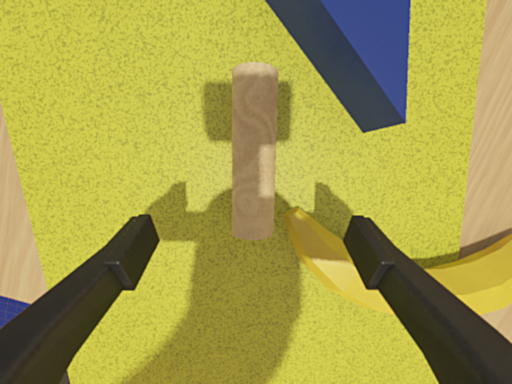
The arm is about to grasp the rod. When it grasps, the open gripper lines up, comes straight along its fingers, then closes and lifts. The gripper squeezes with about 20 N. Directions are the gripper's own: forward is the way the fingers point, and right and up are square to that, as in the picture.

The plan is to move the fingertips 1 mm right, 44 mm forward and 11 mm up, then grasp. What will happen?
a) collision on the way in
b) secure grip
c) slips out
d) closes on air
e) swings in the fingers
b
